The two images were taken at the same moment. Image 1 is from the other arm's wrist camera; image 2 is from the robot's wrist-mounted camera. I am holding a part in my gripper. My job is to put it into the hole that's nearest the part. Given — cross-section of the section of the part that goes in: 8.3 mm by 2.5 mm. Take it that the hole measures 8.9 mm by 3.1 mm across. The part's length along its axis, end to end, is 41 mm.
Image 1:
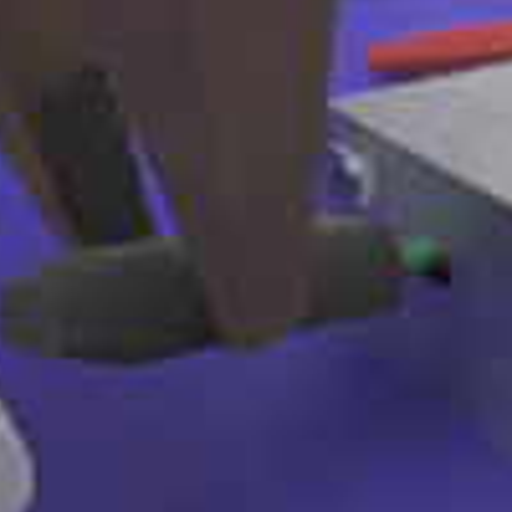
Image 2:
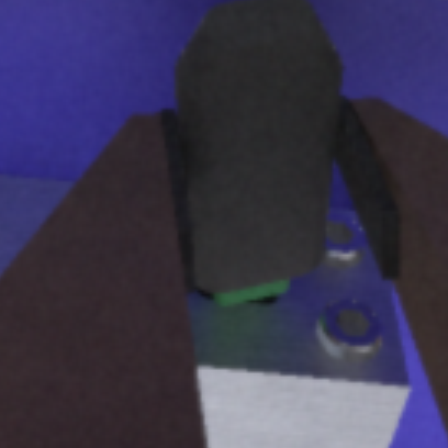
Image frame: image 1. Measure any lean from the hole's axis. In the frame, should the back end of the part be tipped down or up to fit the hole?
down
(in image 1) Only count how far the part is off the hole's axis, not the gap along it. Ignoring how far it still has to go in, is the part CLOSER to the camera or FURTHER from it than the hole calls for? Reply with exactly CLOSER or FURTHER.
FURTHER
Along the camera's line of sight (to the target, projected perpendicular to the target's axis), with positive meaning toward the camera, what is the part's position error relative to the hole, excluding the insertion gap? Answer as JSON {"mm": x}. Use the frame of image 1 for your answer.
{"mm": -0.8}
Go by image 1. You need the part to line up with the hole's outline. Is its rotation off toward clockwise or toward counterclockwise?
It's off toward counterclockwise.
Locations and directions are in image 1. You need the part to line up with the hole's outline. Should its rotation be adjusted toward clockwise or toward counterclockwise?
It should be adjusted toward clockwise.
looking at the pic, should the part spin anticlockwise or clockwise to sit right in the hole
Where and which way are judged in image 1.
clockwise
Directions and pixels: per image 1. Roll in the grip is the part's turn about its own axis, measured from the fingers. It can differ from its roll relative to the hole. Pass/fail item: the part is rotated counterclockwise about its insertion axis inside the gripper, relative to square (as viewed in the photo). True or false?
True
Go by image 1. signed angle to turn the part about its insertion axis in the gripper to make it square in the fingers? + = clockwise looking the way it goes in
+10°
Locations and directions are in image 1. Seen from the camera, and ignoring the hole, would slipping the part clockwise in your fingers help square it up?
Yes
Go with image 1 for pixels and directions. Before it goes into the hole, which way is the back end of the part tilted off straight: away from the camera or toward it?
The back end is tilted 11° toward the camera.
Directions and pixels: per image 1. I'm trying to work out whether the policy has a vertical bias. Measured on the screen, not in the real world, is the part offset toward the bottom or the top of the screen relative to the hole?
Top
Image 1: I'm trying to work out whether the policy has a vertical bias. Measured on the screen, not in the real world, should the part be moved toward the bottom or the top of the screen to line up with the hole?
Bottom
